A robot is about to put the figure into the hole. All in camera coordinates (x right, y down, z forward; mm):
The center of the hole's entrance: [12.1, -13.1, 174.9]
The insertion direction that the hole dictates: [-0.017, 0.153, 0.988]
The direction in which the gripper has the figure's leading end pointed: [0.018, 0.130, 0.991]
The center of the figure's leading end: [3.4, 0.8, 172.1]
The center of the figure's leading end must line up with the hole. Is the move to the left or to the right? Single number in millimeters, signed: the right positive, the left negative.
8.7

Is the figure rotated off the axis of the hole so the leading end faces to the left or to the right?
Right

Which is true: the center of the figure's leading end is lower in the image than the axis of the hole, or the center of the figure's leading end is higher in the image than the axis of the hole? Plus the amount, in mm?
14.2 mm lower

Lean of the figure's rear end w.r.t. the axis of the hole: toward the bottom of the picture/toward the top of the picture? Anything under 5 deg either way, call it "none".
none
